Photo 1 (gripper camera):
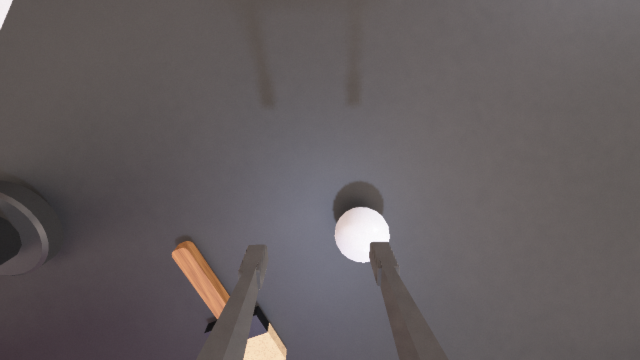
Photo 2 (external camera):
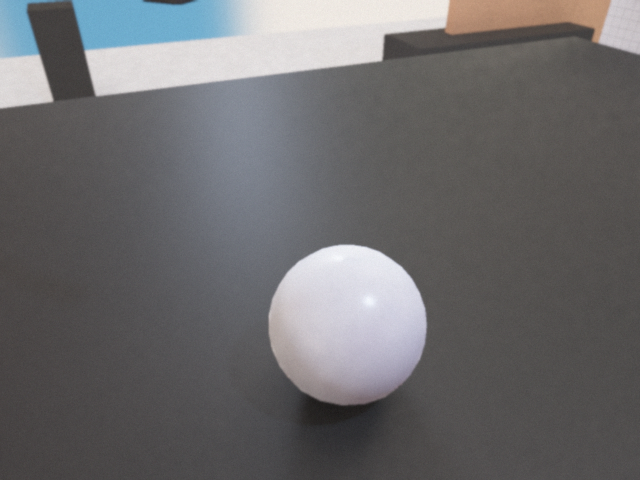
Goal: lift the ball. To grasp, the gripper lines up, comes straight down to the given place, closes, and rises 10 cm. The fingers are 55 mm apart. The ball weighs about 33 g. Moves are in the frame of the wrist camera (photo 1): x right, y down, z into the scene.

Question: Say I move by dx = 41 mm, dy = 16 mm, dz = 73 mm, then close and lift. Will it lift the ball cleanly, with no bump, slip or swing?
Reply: No
